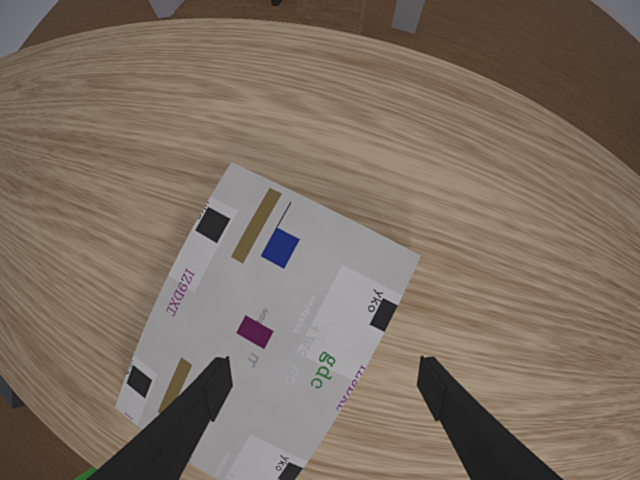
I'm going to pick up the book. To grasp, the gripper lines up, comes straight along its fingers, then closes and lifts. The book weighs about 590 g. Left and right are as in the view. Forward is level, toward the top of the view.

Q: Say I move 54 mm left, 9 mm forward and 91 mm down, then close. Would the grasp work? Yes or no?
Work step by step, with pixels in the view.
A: Open fingertips: [199, 319] and [296, 324]
Their height above the table: 9 mm
Way in: a finger hits the book at [189, 336].
Answer: No
